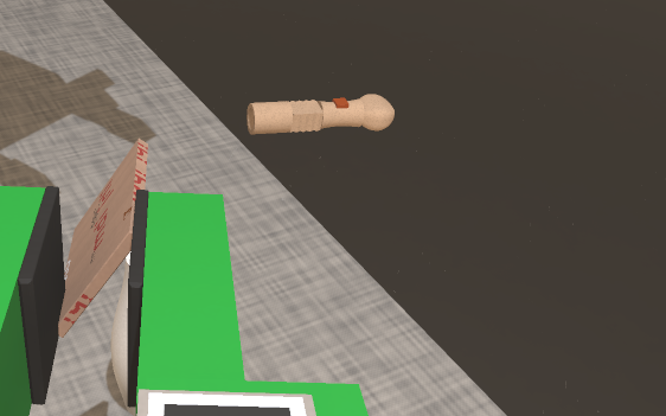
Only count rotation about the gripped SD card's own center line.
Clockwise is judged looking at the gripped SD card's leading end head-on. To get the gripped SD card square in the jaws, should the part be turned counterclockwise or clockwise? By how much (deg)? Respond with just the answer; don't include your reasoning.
Clockwise, 32°
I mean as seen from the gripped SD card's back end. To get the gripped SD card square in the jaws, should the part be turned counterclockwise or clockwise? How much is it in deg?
Counterclockwise, 32°
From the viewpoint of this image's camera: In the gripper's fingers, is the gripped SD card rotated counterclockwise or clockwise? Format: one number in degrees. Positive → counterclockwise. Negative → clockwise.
-32
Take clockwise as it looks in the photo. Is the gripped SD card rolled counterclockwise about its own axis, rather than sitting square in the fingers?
No
